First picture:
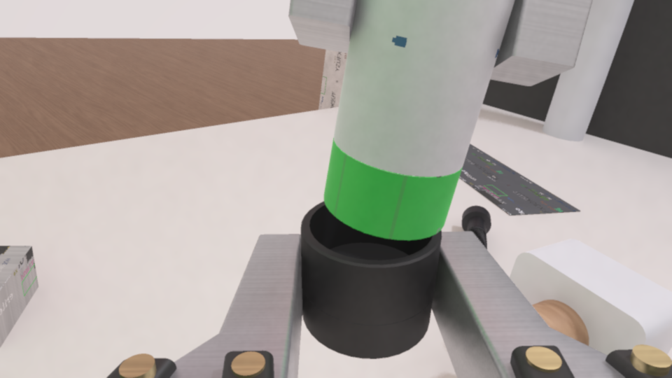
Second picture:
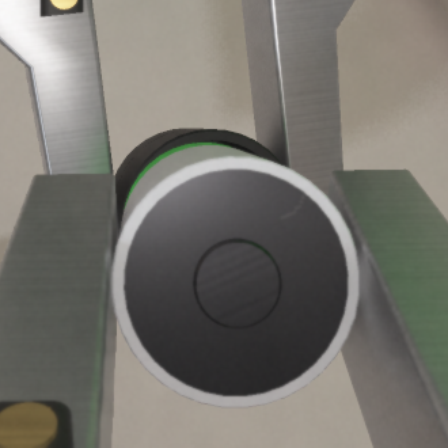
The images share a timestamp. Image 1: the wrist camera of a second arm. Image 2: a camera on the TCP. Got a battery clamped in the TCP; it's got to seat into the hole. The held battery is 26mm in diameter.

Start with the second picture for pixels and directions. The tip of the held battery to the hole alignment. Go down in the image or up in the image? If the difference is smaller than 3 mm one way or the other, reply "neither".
neither
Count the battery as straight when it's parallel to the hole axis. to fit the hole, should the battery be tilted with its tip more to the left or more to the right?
left
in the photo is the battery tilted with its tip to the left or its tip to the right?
right
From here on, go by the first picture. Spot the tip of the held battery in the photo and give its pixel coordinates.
(383, 206)
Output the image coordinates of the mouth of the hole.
(370, 224)
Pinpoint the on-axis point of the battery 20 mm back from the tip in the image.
(405, 117)
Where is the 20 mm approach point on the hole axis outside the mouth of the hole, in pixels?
(376, 137)
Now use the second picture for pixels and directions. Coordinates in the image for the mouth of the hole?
(213, 220)
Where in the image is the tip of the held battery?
(203, 223)
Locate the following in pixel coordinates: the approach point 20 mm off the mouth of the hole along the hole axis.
(243, 235)
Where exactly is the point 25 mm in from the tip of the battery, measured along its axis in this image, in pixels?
(216, 246)
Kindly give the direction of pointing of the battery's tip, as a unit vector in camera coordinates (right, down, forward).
[-0.03, 0.05, 1.00]
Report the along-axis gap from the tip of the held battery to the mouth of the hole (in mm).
5
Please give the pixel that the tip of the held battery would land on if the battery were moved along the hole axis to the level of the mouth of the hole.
(198, 220)
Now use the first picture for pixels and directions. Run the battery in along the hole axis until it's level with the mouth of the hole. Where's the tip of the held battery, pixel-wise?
(382, 225)
